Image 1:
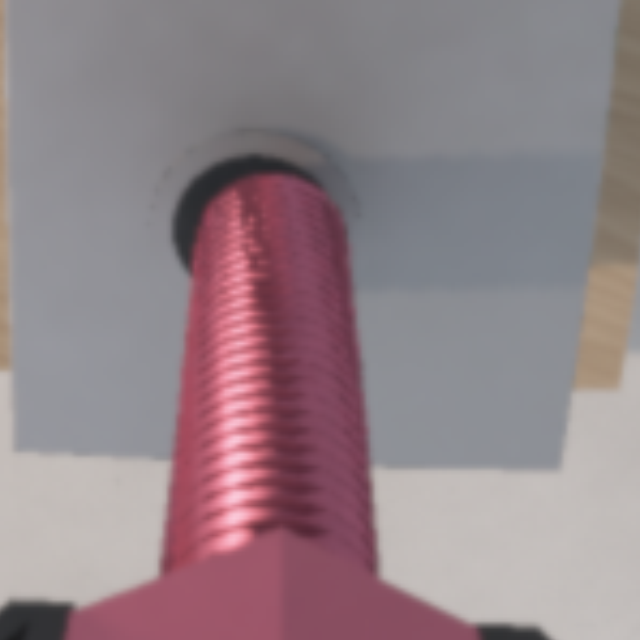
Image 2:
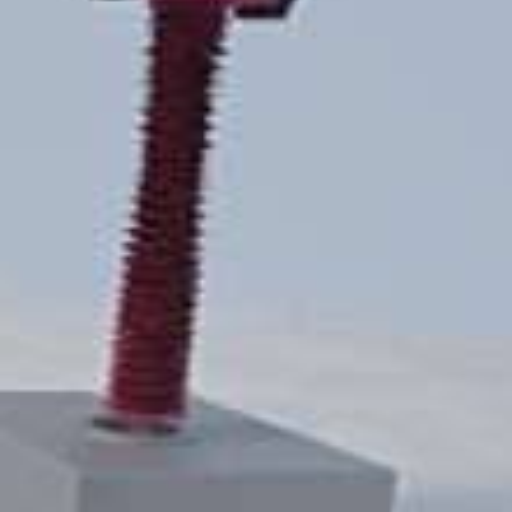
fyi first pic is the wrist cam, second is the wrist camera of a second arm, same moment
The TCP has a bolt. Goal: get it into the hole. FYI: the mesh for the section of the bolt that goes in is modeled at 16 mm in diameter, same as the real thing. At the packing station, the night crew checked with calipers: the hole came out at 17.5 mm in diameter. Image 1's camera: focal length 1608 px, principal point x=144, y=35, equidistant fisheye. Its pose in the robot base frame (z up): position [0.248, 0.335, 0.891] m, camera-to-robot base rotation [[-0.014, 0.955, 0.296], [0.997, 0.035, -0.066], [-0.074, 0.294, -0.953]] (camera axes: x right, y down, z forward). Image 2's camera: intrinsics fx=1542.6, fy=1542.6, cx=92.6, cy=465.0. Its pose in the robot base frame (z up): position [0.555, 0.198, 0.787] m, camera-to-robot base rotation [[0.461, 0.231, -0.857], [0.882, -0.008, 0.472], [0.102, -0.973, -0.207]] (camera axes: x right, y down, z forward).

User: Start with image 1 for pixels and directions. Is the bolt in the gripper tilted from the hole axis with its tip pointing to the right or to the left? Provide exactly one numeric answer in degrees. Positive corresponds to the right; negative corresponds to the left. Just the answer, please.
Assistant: 0
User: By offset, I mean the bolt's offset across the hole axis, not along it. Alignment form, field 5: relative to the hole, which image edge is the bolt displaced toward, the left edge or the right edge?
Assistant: Right edge
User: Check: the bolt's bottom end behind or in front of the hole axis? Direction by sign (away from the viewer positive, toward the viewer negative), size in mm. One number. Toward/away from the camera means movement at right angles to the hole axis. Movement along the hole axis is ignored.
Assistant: +0.1
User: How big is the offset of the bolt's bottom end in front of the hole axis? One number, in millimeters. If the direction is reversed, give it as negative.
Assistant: -0.1
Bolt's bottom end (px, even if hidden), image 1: x=272, y=240
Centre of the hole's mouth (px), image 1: x=254, y=231
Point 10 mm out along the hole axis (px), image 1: x=253, y=271
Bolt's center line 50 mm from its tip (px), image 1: x=270, y=510
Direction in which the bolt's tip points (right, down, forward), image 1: [0.07, -0.29, 0.95]
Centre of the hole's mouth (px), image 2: x=134, y=426
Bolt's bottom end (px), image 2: x=144, y=413
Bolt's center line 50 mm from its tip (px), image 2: x=176, y=133
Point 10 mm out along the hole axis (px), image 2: x=140, y=371
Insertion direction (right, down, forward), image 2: [-0.10, 0.97, 0.21]
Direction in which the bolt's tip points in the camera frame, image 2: [-0.10, 0.97, 0.21]
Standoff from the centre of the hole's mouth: 2.3 mm
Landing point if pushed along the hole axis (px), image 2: x=143, y=426
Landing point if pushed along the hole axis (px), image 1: x=272, y=231
